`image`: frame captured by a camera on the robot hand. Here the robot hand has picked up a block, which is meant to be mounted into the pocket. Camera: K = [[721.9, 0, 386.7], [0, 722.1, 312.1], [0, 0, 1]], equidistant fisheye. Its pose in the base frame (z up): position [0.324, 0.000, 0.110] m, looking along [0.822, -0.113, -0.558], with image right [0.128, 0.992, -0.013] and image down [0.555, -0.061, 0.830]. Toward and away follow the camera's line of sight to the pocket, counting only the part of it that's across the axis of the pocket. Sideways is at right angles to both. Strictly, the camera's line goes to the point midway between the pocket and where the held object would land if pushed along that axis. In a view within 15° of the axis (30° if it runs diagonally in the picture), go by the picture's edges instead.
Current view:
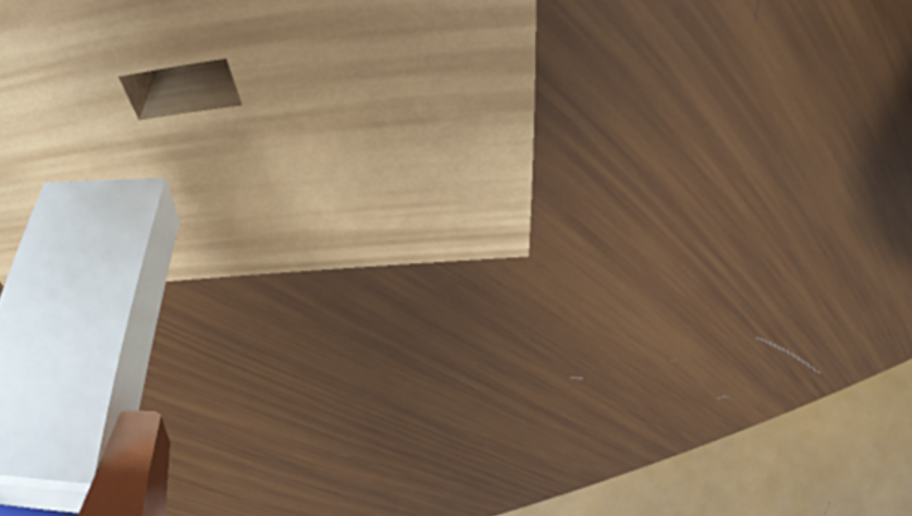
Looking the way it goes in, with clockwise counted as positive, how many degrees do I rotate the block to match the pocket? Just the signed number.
-7
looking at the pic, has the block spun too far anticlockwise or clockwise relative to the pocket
clockwise
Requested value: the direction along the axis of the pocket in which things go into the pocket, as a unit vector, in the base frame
[0.00, 0.00, -1.00]
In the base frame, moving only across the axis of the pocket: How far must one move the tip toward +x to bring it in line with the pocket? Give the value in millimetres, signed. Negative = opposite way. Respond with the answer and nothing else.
3
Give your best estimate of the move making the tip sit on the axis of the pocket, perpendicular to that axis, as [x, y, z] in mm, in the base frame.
[3.4, 2.5, 0.0]
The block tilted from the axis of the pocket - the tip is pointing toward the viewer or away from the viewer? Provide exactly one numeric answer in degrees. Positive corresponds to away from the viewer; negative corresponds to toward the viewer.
0
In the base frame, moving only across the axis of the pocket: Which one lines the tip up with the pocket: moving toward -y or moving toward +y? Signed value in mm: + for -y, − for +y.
-2
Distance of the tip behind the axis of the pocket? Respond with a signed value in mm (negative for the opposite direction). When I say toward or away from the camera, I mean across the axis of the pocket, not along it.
-1
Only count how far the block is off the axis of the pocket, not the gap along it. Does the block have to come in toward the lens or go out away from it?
out
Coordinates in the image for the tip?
x=113, y=198
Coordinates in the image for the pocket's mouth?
x=180, y=90
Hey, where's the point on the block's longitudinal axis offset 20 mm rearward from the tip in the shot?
x=70, y=338
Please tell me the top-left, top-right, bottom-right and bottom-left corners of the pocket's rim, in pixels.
x=118, y=76, x=226, y=58, x=242, y=105, x=138, y=120
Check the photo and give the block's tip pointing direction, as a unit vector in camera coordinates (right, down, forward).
[0.01, -0.83, 0.56]
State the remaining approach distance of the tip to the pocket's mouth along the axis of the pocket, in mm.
24 mm
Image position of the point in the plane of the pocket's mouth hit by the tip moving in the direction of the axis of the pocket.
x=157, y=75
